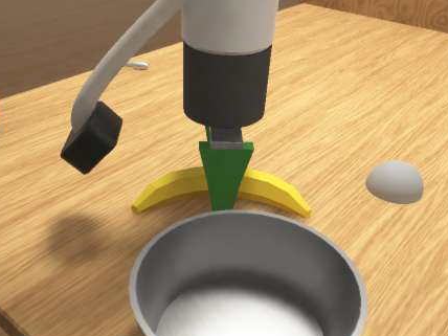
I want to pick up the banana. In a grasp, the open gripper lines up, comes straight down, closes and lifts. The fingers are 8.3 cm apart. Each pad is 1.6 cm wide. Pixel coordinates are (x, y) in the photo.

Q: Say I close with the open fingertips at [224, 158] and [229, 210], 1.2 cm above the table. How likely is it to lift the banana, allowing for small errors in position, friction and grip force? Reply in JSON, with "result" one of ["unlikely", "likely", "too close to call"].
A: {"result": "too close to call"}
